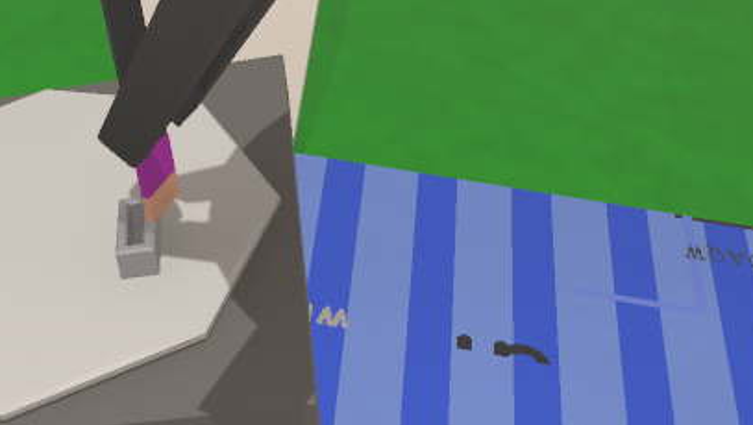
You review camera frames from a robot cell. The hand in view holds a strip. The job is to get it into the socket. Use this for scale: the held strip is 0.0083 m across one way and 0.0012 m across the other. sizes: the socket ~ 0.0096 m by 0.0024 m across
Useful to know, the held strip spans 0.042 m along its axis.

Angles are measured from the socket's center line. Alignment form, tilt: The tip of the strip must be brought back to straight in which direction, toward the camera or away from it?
The tip must be brought back 8° away from the camera.
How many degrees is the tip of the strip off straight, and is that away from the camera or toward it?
8°, toward the camera
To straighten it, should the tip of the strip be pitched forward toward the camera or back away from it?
The tip should be pitched back away from the camera.
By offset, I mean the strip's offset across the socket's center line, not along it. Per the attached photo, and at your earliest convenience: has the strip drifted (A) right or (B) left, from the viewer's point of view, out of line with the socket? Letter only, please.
A
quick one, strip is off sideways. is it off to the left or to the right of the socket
to the right
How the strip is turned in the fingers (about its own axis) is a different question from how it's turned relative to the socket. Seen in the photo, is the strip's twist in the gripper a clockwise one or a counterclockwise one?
It's a counterclockwise twist.
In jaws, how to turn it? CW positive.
+5°
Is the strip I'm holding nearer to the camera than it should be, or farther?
It's farther than it should be.
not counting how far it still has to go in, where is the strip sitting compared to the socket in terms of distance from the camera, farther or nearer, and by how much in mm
farther, 1.0 mm
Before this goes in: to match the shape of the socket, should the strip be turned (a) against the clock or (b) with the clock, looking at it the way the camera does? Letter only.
a
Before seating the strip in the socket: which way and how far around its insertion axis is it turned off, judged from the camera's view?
clockwise 25°
